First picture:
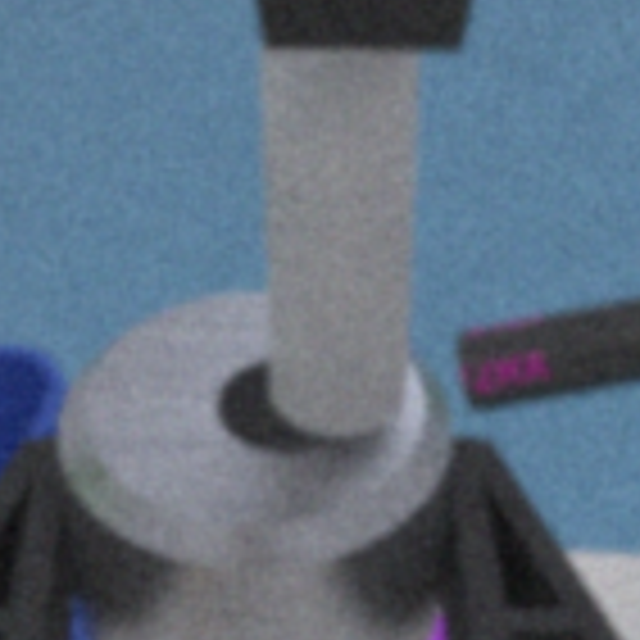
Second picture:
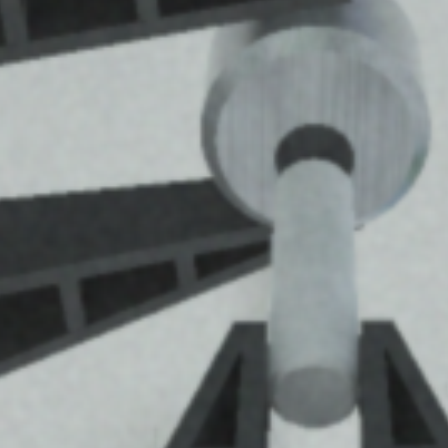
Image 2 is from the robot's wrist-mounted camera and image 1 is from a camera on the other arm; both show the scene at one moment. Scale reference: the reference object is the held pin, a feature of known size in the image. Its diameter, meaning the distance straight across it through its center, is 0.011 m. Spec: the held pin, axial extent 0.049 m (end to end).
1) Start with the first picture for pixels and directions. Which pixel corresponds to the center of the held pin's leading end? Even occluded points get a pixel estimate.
[338, 397]

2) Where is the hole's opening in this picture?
[285, 404]

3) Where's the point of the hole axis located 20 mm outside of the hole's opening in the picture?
[283, 209]

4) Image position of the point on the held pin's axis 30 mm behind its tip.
[339, 87]

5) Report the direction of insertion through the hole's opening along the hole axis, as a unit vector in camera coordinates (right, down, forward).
[0.02, 0.68, 0.73]

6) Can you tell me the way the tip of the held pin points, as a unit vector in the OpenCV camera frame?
[0.02, 0.68, 0.74]

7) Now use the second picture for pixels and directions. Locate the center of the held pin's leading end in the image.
[314, 190]

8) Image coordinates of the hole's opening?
[314, 159]

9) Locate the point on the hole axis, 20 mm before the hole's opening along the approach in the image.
[315, 234]

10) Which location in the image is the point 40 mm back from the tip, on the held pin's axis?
[313, 354]

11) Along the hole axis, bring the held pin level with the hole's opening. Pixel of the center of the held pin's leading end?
[313, 186]

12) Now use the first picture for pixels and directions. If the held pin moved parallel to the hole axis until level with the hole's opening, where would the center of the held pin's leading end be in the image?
[338, 407]

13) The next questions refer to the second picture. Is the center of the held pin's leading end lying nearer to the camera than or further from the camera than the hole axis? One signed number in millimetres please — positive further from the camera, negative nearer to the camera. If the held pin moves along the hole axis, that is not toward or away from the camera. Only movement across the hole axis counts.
4.4

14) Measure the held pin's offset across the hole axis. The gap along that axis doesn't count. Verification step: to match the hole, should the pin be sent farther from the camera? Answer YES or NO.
NO

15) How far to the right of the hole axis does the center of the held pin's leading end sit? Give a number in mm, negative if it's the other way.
-0.1
